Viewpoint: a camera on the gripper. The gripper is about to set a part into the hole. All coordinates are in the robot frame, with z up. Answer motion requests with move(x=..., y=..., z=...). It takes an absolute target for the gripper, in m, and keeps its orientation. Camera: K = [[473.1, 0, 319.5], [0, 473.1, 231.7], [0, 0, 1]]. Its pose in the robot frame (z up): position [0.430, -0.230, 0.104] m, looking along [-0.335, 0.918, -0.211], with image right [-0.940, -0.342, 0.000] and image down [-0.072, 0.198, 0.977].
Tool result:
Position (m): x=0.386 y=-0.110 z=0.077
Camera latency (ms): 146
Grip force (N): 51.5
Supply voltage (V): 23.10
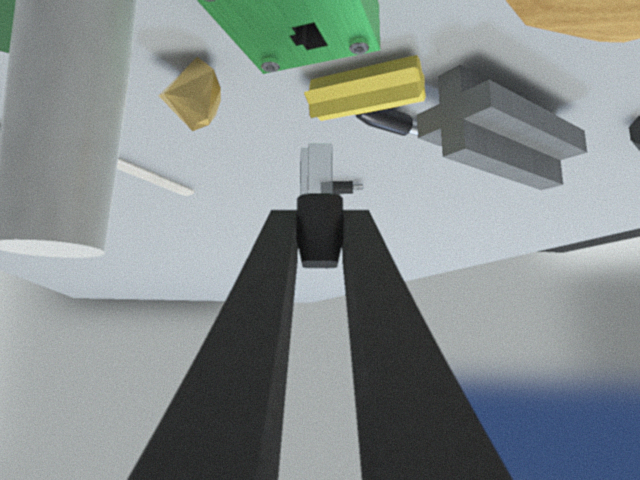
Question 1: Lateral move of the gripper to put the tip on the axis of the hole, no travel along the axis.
move(x=0.388, y=-0.108, z=0.077)
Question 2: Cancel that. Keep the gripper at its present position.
move(x=0.386, y=-0.110, z=0.077)
